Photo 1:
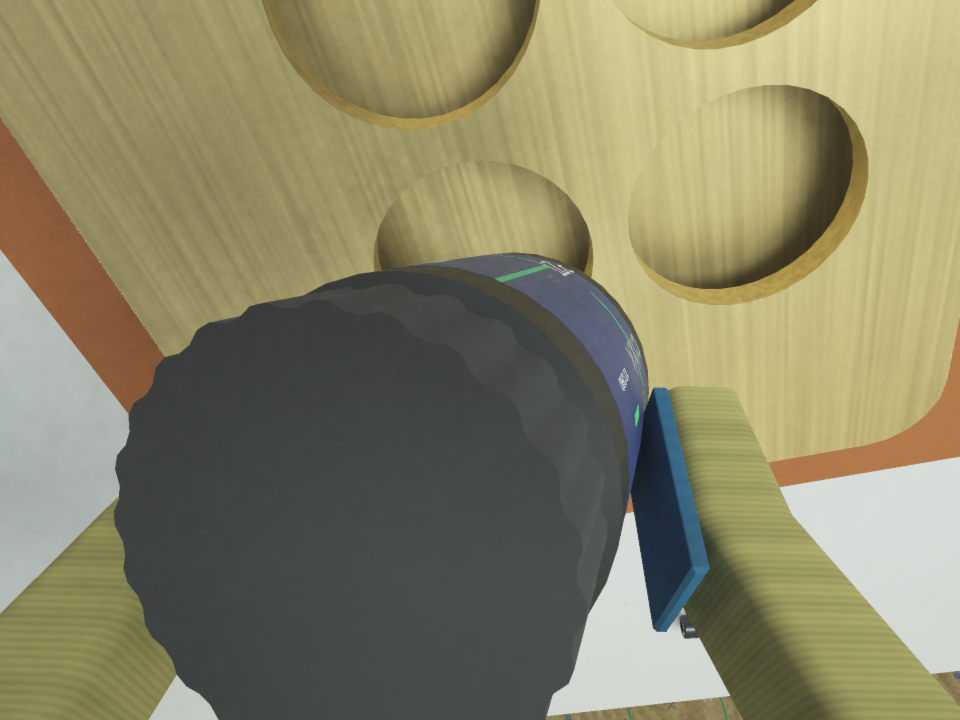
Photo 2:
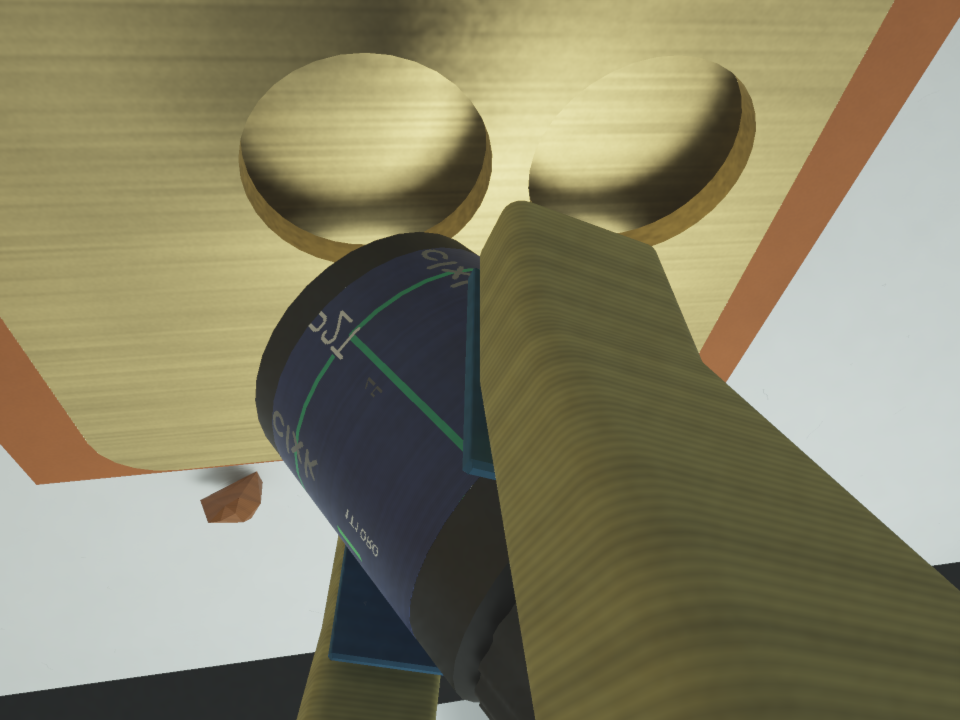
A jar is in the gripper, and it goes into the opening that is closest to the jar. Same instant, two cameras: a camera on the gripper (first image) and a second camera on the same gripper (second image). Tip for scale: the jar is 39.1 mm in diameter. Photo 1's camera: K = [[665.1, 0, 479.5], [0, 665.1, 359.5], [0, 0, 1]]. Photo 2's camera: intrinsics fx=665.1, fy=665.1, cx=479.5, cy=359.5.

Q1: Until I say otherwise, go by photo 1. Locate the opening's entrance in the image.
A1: (483, 267)
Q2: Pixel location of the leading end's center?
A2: (517, 381)
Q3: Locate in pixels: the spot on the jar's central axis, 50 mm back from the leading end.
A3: (371, 516)
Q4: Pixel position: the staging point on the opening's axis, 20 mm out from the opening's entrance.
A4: (483, 325)
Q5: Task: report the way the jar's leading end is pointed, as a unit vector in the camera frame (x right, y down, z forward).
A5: [0.29, -0.19, 0.94]
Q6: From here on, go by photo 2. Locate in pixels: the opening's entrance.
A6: (370, 174)
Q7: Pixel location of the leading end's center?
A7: (378, 351)
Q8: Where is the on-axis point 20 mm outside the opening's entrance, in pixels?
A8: (379, 254)
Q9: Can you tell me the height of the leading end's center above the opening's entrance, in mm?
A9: 35.2 mm
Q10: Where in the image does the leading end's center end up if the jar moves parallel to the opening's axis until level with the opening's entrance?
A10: (363, 197)
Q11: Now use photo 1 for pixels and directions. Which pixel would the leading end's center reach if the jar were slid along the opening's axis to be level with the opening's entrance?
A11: (509, 268)
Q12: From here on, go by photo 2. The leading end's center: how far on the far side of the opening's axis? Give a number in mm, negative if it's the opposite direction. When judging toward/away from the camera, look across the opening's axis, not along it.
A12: 4.8
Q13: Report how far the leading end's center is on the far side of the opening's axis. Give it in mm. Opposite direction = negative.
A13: 4.8
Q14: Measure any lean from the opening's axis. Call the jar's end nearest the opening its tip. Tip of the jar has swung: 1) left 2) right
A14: 1
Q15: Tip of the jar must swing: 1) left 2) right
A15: 2
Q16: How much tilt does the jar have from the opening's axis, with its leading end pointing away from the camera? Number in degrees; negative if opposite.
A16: 10
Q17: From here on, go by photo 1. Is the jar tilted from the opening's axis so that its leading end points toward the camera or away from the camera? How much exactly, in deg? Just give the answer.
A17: away, 26 degrees
